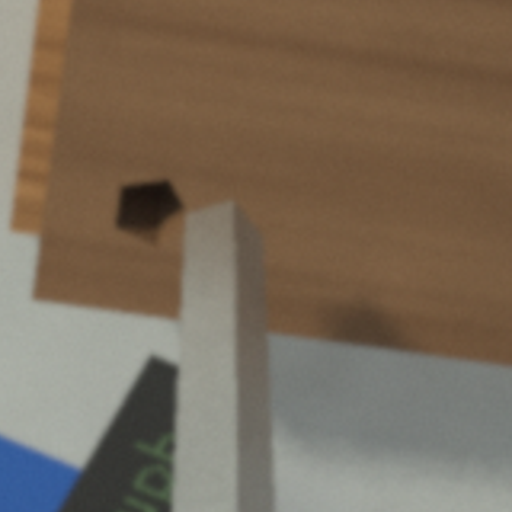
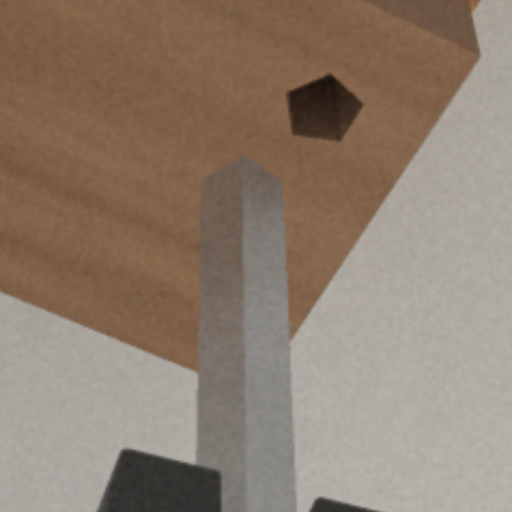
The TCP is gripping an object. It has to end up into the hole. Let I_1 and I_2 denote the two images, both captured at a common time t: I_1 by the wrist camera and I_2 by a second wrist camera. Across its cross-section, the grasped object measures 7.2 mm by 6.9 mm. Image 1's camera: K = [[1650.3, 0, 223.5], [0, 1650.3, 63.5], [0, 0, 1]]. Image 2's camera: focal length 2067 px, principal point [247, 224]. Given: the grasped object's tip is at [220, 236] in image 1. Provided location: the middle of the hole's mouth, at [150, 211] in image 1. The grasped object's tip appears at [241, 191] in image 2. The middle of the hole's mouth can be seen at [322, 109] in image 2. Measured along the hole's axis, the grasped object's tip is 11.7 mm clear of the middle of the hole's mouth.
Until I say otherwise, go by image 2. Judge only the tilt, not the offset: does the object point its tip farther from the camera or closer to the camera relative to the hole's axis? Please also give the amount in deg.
0°
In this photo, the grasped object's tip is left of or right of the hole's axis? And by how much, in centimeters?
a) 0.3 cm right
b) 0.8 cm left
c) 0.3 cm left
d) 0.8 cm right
b
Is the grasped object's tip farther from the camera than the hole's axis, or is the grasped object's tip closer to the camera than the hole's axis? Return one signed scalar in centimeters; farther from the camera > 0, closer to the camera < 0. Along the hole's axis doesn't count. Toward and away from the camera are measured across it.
0.1
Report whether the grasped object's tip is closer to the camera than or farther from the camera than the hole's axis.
Farther
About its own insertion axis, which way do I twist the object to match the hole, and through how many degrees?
Clockwise, through 9 degrees.
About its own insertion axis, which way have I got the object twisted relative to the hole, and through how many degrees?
Counterclockwise, through 9 degrees.
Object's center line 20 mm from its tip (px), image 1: [220, 363]
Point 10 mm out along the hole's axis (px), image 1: [146, 264]
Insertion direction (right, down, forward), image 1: [0.00, -0.39, 0.92]
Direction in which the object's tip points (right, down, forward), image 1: [0.00, -0.39, 0.92]
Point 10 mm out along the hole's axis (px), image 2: [327, 166]
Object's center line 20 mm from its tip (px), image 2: [243, 324]
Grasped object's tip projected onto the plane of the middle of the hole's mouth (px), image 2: [240, 123]
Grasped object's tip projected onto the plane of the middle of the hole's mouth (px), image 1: [220, 175]
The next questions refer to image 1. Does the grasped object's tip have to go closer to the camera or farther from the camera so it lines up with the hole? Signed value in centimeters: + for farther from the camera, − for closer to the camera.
0.4
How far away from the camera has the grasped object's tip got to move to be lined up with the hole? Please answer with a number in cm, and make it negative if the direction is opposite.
0.4
